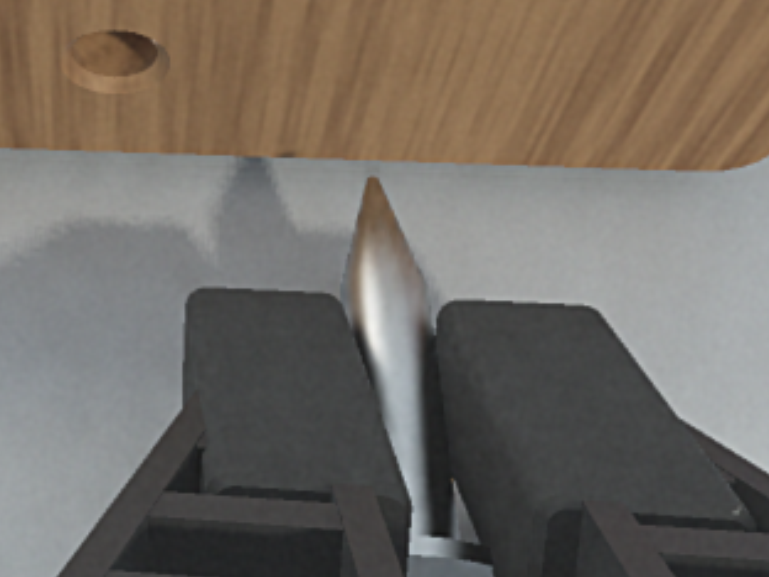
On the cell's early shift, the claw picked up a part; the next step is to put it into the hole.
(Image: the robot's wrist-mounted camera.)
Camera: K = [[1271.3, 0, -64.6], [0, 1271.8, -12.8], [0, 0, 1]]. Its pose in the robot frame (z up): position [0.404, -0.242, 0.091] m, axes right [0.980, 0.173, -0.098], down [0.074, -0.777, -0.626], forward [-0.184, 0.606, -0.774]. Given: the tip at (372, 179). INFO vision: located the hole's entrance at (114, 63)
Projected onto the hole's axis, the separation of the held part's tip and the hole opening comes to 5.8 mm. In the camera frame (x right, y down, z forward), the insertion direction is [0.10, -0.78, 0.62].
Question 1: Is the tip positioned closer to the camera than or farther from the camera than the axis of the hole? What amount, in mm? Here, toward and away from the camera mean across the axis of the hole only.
7 mm farther
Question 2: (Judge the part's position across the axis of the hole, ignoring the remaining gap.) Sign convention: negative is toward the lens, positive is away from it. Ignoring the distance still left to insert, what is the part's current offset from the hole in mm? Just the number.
7
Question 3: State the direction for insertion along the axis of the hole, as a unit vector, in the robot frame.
[-0.08, 1.00, 0.00]
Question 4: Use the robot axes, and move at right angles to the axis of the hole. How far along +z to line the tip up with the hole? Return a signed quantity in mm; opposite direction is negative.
+5
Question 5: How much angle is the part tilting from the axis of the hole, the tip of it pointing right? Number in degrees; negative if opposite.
+1
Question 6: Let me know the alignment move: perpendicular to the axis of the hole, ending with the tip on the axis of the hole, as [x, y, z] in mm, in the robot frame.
[-18.2, -1.4, 5.3]
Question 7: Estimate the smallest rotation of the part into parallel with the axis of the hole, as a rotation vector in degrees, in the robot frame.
[0, 0, 1]
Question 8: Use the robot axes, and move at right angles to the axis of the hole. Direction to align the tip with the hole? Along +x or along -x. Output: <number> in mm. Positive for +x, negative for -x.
-18
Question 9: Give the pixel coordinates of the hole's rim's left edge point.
(72, 64)
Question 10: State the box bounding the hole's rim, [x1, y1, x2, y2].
[72, 38, 157, 86]
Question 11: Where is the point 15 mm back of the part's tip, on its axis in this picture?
(393, 385)
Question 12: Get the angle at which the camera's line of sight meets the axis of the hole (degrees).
55
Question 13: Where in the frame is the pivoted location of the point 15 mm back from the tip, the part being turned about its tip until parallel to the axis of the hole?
(399, 385)
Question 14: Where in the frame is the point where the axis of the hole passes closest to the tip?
(113, 130)
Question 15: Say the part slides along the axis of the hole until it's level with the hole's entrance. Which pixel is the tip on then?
(363, 111)
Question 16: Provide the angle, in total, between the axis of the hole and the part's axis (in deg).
1
